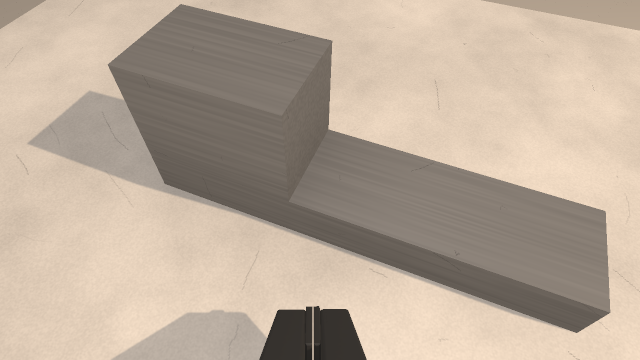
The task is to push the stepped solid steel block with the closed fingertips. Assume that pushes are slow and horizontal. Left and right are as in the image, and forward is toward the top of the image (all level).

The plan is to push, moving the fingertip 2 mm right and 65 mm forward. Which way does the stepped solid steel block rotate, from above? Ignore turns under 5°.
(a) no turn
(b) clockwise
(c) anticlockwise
a
